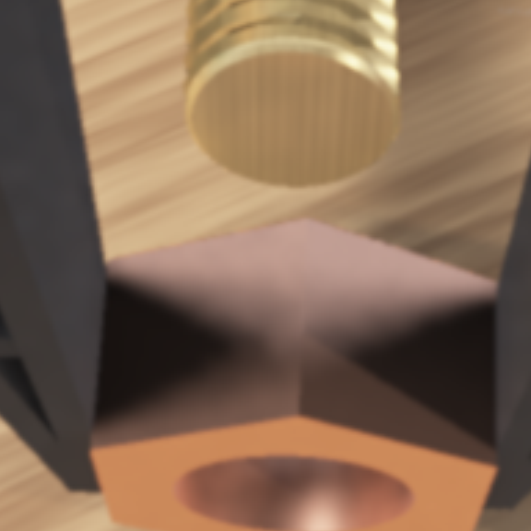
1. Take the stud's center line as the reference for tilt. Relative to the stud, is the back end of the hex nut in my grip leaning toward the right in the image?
No

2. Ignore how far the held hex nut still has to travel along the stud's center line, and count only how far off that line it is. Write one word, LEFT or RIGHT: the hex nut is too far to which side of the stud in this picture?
RIGHT

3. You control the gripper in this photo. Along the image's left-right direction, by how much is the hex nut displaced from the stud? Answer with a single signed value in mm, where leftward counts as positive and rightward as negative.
-0.7 mm

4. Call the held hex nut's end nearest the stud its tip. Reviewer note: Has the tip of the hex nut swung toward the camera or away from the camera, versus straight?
The tip has swung 10° toward the camera.

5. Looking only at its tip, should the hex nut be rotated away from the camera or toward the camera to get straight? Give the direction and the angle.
Away from the camera, 10°

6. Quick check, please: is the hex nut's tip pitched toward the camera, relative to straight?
Yes

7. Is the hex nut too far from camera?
Yes
